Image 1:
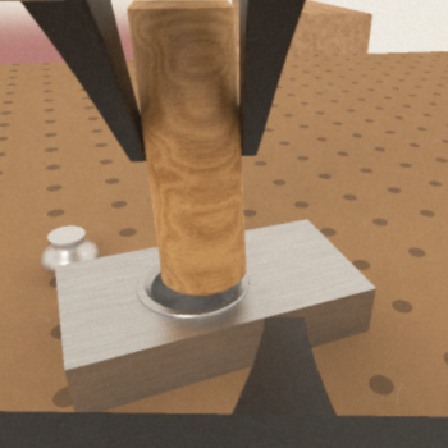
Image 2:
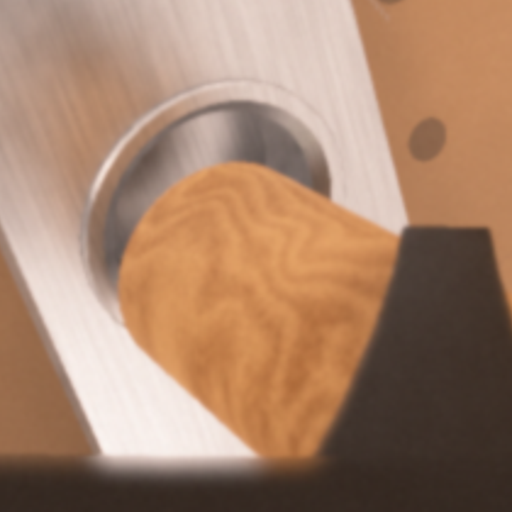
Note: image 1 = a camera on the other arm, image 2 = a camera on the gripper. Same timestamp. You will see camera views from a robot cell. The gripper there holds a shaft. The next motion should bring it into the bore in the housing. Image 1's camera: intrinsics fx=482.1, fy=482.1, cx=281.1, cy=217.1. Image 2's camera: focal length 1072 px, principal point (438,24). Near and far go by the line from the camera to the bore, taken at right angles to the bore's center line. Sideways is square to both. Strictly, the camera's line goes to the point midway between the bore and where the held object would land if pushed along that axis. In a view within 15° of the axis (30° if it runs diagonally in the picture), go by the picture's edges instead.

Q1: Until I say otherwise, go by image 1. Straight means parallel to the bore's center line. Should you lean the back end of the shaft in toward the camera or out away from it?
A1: toward
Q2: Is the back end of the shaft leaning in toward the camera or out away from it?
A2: away
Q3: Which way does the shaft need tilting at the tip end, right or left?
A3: Left
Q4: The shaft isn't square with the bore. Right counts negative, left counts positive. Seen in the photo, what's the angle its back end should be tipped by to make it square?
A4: -3°
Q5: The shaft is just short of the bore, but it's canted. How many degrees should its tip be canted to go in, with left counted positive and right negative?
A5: +3°
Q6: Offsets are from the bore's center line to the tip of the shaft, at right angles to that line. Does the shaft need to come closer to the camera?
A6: No.
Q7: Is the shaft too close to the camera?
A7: Yes.
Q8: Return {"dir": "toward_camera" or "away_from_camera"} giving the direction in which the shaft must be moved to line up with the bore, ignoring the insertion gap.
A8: {"dir": "away_from_camera"}
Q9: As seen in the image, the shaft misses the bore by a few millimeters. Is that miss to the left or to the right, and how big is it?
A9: To the right, 3.7 mm
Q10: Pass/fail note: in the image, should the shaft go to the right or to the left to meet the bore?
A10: To the left
